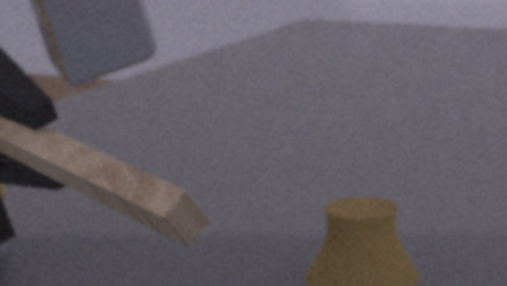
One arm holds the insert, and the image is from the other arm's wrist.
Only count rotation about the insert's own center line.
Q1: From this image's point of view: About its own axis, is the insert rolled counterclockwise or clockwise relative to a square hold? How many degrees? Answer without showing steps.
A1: Counterclockwise, 19.6 degrees
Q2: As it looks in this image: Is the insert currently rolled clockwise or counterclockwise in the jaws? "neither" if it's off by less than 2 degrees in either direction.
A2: Counterclockwise
